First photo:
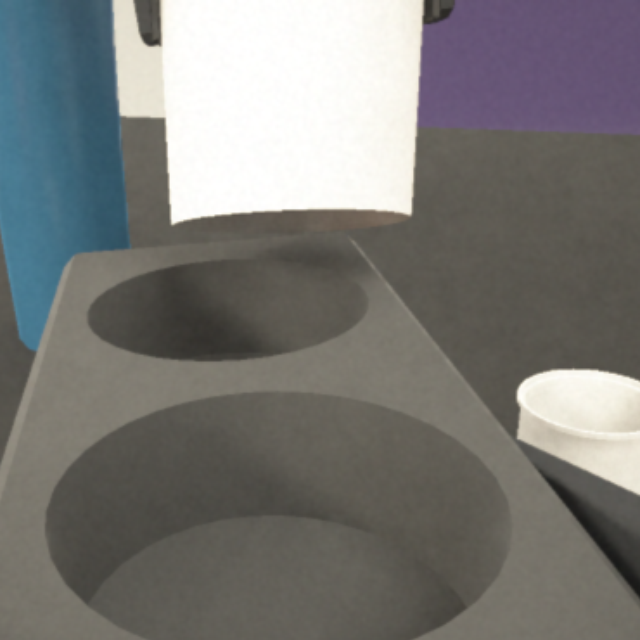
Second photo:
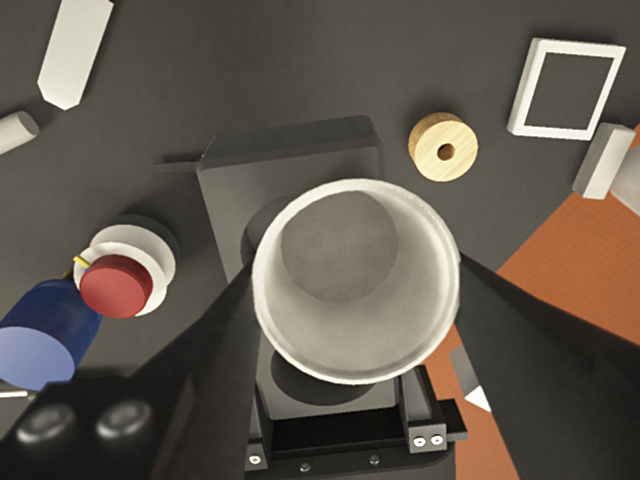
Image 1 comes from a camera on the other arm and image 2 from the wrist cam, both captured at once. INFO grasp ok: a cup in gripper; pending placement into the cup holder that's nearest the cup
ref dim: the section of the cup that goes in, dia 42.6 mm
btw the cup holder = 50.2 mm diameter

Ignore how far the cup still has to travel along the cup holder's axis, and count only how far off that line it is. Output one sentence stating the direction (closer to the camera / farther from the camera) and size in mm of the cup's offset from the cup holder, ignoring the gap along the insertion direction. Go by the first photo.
The cup is 9.5 mm farther from the camera.
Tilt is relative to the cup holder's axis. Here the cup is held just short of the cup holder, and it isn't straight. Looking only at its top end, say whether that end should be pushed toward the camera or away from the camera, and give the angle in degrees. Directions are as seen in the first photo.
Toward the camera, 21°
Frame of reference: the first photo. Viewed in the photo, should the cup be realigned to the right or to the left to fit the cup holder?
Left
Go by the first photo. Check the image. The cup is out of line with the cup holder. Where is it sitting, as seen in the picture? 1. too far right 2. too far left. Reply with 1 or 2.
1
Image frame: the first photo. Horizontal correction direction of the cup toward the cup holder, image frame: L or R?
L
